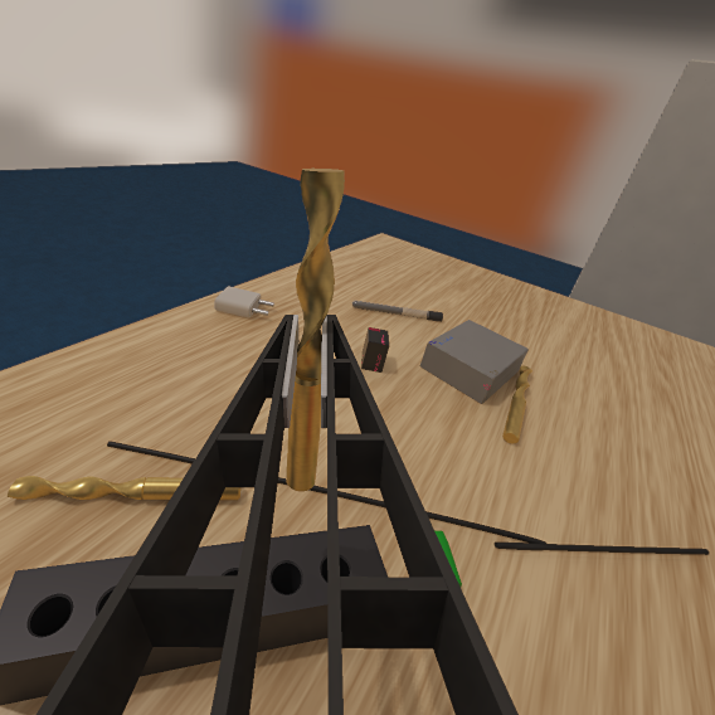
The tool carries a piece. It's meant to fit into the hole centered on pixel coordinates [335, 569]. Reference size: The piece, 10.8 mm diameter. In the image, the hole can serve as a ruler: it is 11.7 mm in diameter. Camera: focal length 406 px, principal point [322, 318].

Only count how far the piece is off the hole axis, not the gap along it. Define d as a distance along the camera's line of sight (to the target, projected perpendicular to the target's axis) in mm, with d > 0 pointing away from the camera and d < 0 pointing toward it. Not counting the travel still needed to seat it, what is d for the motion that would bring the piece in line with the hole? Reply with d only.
-2.1
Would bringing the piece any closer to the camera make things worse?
No
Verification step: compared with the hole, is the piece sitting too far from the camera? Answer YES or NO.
YES
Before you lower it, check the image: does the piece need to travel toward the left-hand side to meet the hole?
No
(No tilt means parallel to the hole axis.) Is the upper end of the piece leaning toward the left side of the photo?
Yes
